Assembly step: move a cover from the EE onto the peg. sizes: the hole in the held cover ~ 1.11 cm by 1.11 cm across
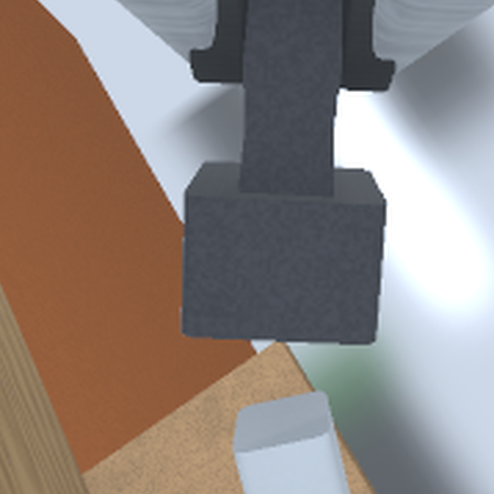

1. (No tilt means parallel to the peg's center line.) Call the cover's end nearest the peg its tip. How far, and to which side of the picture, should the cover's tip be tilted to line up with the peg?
16° to the right
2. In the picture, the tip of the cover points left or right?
left
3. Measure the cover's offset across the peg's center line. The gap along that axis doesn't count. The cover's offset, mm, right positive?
2.8 mm
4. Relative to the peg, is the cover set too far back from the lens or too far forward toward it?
Too far back from the lens, 3.2 mm.
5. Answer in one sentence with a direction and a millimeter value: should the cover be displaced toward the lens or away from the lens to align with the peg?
It should be displaced 3.2 mm toward the lens.
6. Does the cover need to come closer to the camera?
Yes.
